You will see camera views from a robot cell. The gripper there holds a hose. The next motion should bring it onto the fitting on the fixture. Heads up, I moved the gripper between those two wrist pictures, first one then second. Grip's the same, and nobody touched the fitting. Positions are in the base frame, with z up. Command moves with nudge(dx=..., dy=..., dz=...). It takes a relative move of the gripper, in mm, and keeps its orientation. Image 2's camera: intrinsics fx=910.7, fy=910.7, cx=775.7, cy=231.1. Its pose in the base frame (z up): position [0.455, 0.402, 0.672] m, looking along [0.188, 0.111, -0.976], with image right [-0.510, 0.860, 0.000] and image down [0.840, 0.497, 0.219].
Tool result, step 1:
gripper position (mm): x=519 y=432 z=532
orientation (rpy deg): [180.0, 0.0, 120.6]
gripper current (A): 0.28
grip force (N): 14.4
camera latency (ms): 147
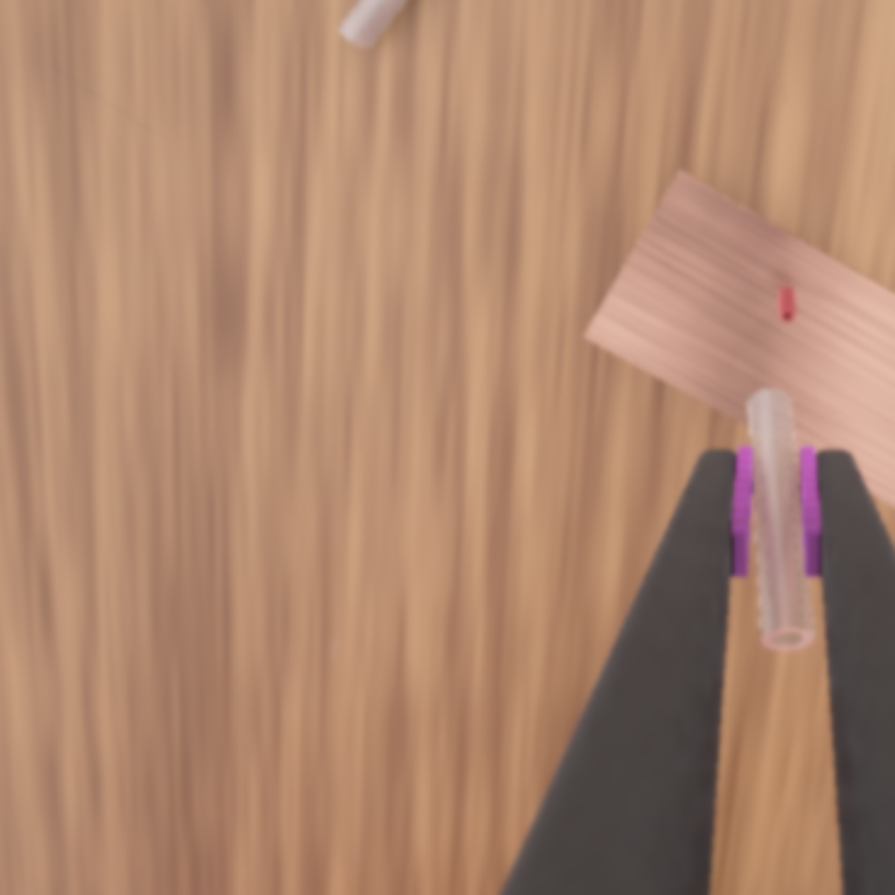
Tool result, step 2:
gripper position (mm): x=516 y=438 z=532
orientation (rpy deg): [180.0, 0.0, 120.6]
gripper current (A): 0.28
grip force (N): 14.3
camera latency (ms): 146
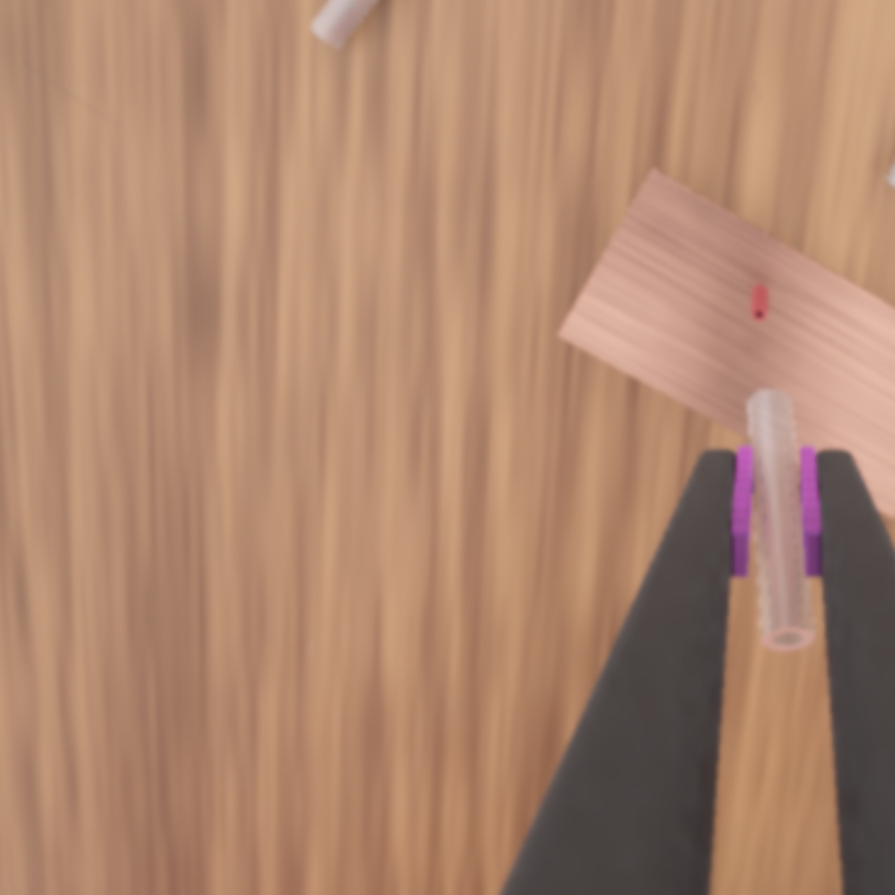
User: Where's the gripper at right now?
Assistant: x=516 y=438 z=532
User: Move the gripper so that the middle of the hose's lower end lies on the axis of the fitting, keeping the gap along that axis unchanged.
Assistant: nudge(dx=2, dy=-2, dz=0)
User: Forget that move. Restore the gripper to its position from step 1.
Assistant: nudge(dx=3, dy=-6, dz=0)
